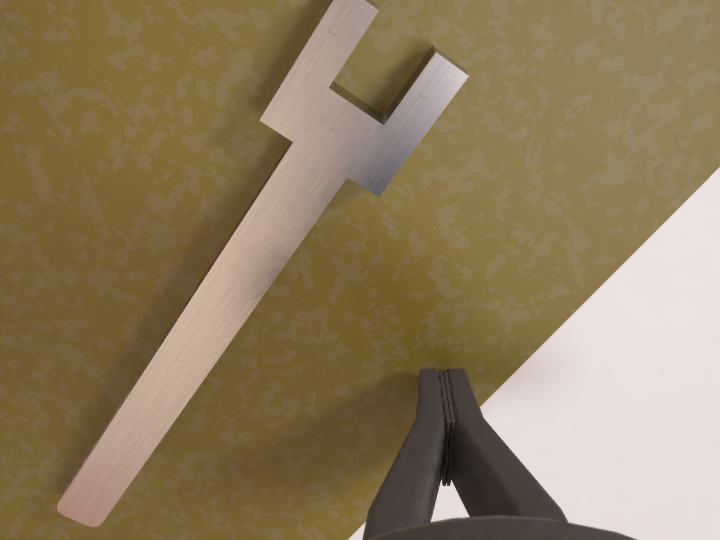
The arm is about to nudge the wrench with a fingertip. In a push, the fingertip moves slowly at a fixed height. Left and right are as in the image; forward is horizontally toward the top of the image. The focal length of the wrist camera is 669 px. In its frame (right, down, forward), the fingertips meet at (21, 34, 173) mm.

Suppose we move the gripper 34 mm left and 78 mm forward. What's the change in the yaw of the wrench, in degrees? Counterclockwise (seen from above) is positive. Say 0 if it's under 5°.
19

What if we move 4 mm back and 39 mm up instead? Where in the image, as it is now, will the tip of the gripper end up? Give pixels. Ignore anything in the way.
(457, 536)

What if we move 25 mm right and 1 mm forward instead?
(536, 398)

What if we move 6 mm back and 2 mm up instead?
(440, 424)
